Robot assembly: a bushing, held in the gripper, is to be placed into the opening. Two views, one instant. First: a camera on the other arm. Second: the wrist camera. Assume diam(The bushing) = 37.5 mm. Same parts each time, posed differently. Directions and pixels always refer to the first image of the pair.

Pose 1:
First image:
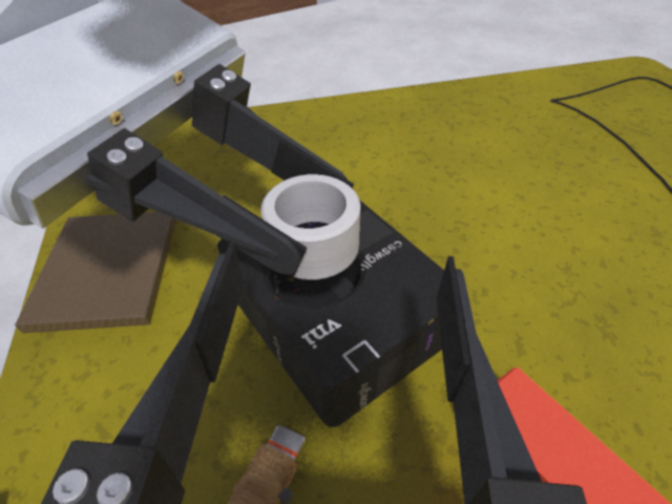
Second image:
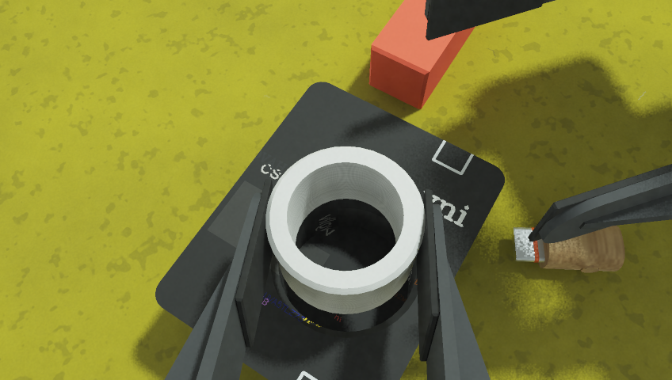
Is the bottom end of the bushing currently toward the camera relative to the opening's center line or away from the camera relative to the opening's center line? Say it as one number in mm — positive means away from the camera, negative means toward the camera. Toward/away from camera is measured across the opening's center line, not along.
0.4
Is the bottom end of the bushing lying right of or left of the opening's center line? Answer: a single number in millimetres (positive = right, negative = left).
0.2
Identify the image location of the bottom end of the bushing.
(313, 244)

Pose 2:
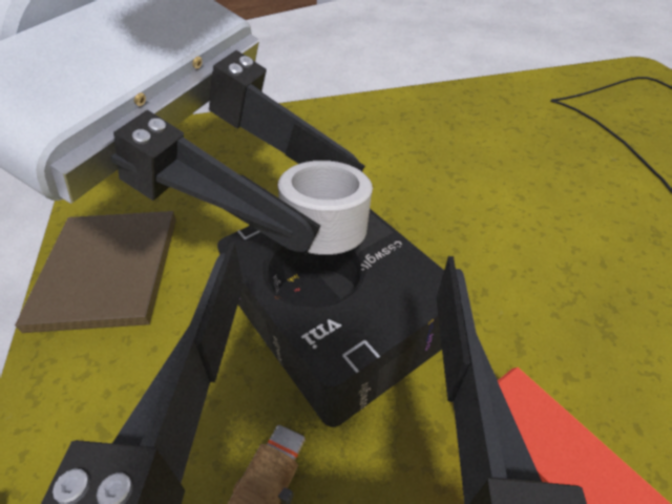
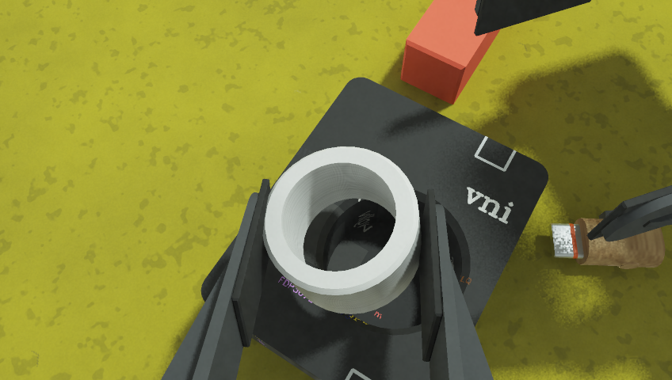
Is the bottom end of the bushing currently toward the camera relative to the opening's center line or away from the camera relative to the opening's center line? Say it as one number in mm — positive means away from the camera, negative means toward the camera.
11.0
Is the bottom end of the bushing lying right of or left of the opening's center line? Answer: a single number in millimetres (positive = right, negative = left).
4.8
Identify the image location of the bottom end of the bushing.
(323, 226)
